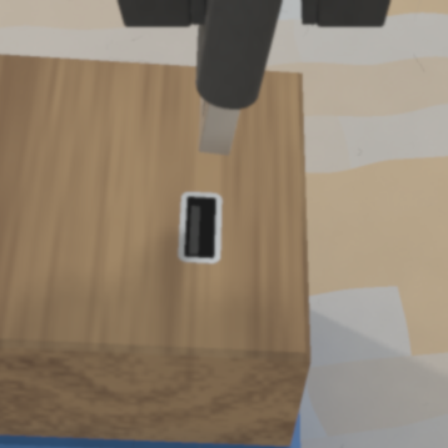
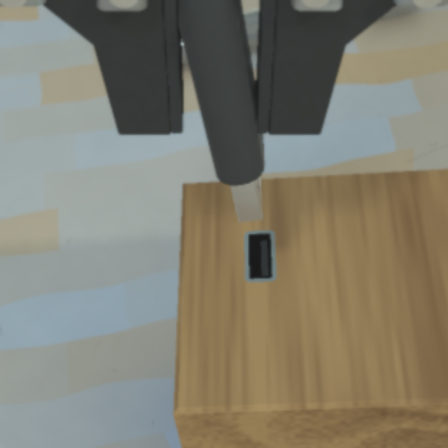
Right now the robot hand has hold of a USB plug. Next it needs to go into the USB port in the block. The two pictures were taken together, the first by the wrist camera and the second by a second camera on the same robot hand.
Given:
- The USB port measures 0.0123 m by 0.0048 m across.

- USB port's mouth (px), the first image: (200, 226)
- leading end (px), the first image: (214, 123)
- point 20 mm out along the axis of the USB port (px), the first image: (206, 141)
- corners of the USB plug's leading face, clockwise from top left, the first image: (200, 91), (230, 95), (229, 156), (197, 153)
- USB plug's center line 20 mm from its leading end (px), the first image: (237, 18)
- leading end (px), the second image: (250, 198)
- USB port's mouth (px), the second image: (260, 255)
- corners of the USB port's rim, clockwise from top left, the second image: (248, 234), (270, 233), (272, 278), (249, 279)
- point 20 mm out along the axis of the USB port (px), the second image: (255, 187)
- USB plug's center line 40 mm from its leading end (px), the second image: (210, 11)
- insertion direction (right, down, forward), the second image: [0.08, 0.56, 0.82]
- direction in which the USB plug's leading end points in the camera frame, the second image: [0.18, 0.56, 0.81]
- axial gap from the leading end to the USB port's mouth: 20.4 mm
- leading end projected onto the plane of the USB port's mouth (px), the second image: (255, 267)
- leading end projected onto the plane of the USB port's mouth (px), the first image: (208, 211)
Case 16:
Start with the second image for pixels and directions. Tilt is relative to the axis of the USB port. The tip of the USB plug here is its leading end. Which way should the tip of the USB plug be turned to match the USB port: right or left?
Left
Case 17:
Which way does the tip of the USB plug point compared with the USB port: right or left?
Right
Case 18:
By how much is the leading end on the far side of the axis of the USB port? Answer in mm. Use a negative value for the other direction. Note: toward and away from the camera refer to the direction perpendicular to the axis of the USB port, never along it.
-3.1
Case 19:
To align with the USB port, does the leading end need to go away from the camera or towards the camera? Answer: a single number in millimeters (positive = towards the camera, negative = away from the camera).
-3.1
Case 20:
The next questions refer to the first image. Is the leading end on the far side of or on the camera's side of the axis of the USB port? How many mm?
far side, 3.2 mm
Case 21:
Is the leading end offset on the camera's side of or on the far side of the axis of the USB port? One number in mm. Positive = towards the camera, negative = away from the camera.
-3.2
